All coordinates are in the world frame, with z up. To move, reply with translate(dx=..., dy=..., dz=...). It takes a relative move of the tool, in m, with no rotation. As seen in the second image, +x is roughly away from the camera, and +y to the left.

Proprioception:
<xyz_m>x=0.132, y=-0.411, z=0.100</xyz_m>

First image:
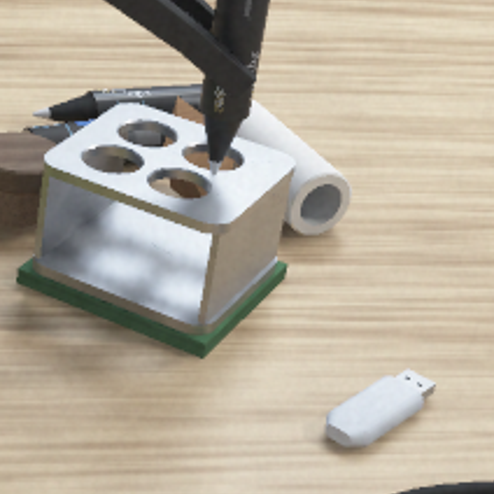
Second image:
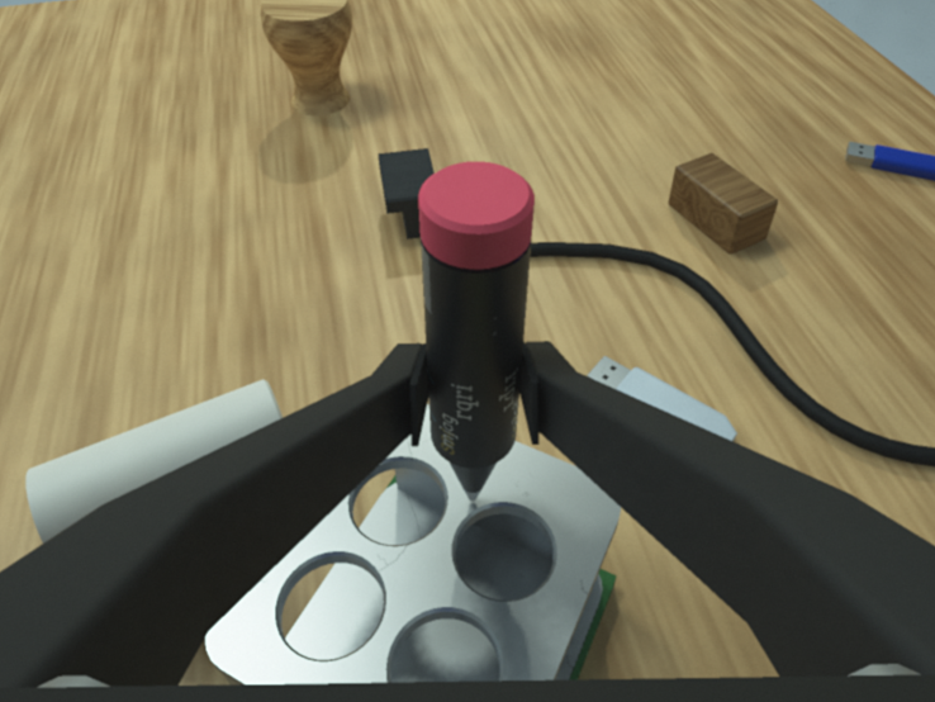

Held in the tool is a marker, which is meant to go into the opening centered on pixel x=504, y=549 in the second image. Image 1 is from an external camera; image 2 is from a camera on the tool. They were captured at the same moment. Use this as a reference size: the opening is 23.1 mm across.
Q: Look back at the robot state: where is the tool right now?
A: x=0.132, y=-0.411, z=0.100
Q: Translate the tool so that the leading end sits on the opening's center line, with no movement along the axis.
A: translate(dx=-0.013, dy=-0.007, dz=0.000)
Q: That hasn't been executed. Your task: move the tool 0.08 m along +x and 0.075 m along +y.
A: translate(dx=0.080, dy=0.075, dz=0.000)
